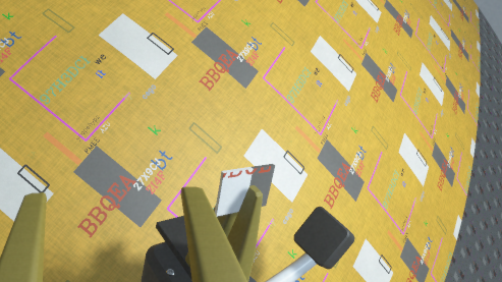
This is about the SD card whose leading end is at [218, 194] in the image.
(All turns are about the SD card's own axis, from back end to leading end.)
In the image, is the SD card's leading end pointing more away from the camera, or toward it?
toward
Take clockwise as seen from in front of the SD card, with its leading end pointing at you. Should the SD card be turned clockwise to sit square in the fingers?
yes
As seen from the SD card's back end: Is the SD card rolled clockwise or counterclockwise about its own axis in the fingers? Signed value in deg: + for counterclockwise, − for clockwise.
-8
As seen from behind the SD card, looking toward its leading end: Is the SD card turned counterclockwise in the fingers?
no
